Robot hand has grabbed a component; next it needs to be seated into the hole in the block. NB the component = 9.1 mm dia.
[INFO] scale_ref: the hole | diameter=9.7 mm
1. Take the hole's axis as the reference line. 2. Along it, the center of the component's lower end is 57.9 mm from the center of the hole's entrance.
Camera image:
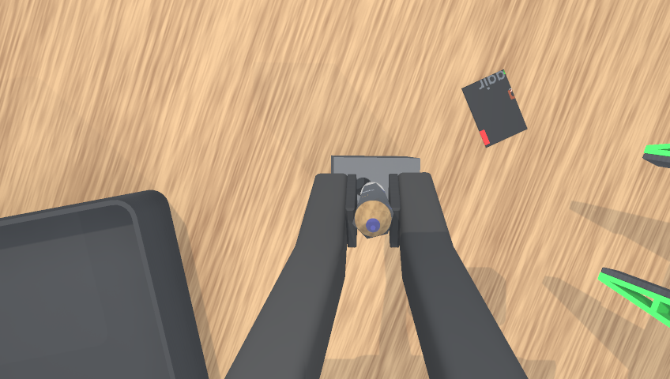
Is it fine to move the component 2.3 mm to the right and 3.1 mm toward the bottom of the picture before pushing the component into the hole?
No. Tilt the component's rear end 7° to the right and 2° toward the bottom of the picture, pivoting on its leading end. Then make that move, and push it straight in.
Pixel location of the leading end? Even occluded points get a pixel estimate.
(372,192)
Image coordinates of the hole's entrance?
(362,186)
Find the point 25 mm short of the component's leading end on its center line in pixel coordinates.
(372,197)
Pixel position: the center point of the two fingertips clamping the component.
(372,192)
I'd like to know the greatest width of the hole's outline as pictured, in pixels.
19 px
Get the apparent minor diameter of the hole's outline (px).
18 px
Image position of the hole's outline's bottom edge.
(362,196)
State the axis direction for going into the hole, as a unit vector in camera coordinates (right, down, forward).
[-0.04, -0.10, 0.99]
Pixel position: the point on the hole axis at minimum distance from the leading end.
(378,200)
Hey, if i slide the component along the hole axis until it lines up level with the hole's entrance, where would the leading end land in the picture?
(358,181)
